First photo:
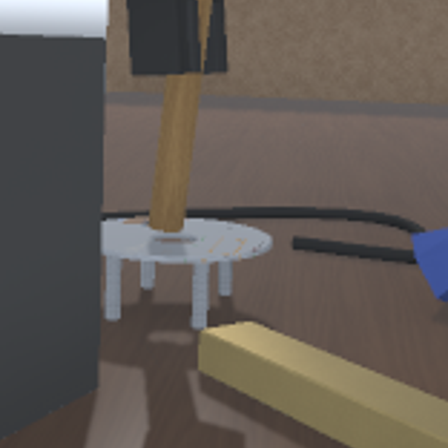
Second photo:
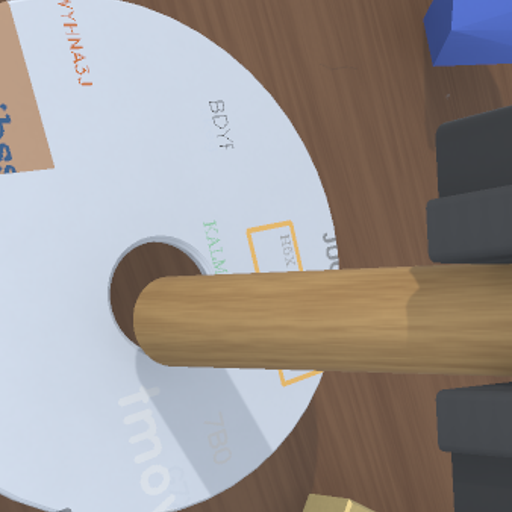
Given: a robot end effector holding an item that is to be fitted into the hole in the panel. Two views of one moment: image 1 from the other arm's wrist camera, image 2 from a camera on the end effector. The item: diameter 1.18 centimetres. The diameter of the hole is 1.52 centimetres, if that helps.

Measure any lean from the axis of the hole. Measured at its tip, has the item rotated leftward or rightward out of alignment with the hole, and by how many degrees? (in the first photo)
Leftward, 5°
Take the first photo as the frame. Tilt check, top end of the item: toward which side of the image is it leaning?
Right
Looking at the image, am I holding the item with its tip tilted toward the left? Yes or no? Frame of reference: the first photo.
Yes
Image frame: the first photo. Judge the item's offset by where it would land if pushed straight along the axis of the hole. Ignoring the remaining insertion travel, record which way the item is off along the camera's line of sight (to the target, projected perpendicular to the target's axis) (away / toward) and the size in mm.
Toward, 2.1 mm
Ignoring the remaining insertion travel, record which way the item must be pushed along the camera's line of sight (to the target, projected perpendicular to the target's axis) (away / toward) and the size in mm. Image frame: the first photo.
Away, 2.1 mm
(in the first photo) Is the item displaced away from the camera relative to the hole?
No
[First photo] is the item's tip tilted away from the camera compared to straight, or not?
yes
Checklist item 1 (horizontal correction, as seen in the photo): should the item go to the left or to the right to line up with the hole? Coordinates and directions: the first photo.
Right
